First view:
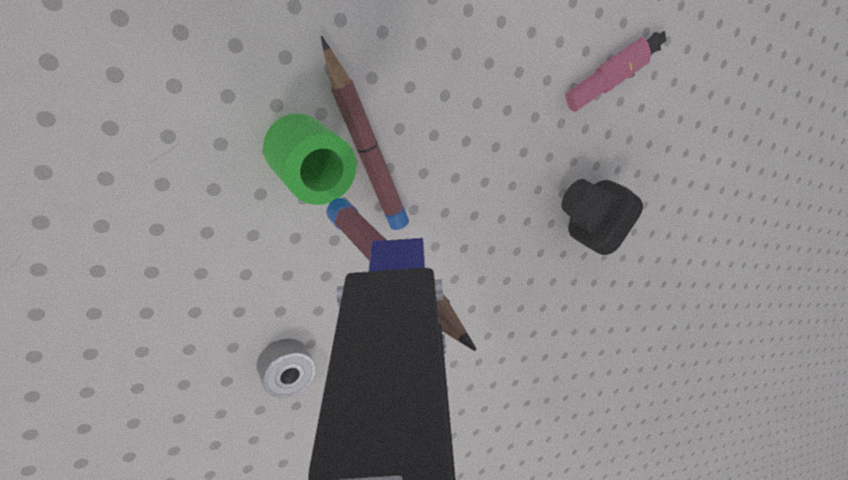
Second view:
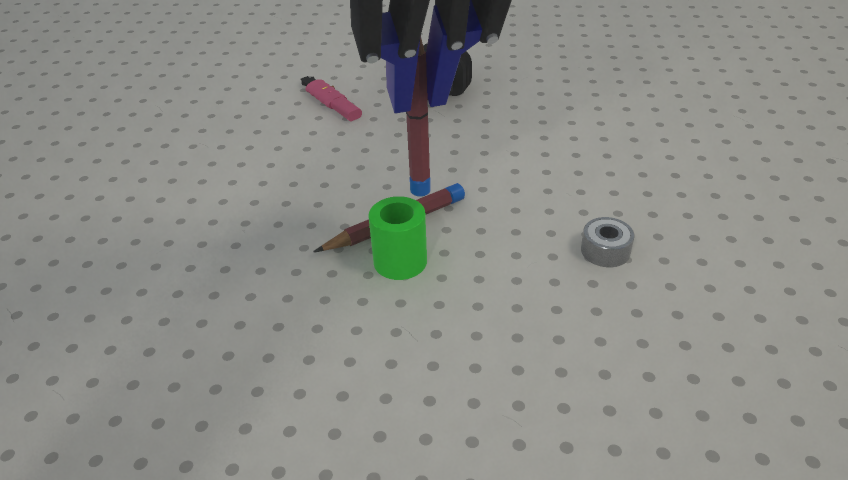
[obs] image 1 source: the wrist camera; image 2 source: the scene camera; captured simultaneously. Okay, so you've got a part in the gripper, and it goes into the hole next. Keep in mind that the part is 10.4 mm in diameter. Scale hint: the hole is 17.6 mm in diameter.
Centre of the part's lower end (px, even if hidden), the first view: (338, 209)
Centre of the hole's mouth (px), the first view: (322, 170)
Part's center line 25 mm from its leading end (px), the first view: (363, 235)
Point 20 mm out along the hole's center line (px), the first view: (340, 187)
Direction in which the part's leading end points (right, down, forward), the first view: [-0.47, -0.40, 0.78]
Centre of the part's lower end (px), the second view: (420, 191)
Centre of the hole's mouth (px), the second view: (396, 213)
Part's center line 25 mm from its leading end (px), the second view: (418, 150)
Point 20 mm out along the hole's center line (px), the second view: (394, 181)
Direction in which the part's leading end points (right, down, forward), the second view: [0.03, 0.75, 0.66]
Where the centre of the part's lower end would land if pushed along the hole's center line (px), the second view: (421, 206)
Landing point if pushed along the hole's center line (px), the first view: (329, 200)
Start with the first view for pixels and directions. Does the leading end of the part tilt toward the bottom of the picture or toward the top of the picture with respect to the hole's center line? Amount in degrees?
0 degrees
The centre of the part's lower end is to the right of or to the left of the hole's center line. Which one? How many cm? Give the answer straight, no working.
Right, 0.2 cm
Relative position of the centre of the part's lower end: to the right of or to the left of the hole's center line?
Right
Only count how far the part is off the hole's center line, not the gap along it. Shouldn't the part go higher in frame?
Yes
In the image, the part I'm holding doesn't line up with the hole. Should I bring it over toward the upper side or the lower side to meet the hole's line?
upper
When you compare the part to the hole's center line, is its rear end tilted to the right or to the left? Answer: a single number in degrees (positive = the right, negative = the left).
0
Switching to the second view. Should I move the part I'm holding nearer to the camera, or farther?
I should move it nearer.
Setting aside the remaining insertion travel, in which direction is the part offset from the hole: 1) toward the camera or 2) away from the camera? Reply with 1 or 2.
2
